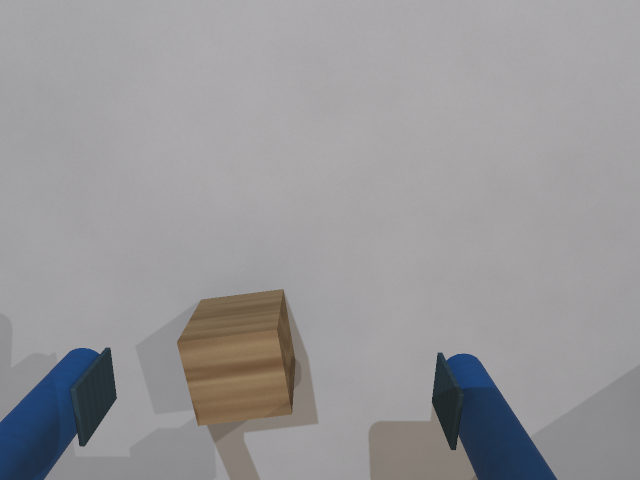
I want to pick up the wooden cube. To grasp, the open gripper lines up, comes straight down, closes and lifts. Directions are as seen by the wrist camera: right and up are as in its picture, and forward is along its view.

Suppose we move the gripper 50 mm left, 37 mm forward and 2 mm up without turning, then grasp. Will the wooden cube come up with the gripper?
No.

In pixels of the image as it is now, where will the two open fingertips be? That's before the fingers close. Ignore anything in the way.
(14, 331) and (254, 335)

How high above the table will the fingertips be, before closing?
18 mm

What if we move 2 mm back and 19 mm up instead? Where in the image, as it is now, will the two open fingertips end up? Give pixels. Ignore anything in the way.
(109, 294) and (436, 300)

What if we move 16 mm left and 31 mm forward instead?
(108, 344) and (357, 348)

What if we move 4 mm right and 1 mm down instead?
(130, 375) and (450, 379)
